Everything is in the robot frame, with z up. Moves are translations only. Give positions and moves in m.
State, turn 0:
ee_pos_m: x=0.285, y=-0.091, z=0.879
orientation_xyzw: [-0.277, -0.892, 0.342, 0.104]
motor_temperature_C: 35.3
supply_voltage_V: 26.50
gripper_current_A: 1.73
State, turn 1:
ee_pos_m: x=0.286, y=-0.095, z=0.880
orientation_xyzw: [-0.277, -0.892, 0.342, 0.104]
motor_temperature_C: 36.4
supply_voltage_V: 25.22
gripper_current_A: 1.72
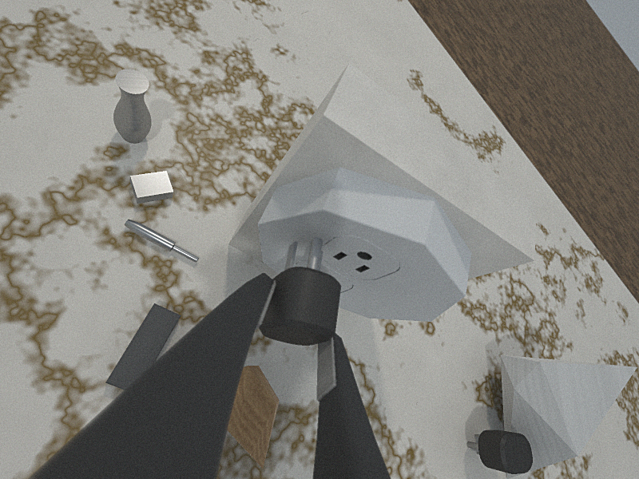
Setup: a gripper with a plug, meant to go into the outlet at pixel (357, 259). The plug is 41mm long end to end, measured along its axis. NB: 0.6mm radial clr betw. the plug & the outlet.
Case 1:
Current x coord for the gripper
0.286

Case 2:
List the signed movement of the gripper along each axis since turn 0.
x=0.001, y=-0.004, z=0.001
